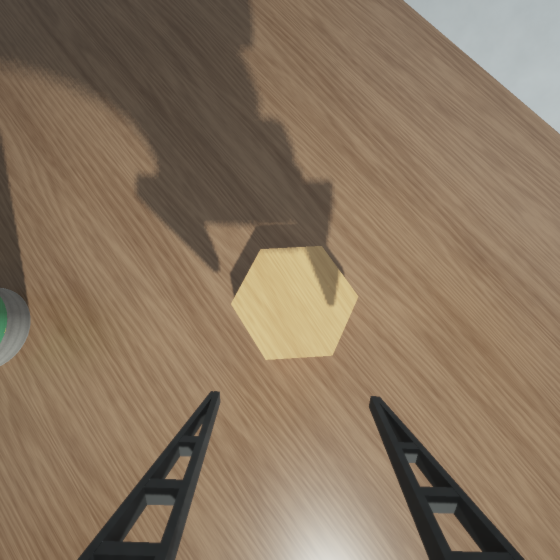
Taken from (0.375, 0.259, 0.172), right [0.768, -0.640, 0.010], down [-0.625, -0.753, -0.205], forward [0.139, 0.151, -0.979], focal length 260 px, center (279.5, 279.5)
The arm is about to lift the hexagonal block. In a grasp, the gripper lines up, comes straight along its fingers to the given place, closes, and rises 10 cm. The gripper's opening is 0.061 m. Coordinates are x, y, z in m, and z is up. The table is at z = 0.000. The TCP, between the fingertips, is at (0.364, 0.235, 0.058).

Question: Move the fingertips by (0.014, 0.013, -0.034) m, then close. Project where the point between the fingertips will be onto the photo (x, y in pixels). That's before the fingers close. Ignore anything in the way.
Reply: (295, 347)

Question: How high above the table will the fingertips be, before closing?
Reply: 0.024 m

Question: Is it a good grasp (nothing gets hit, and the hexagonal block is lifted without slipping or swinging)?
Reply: No.
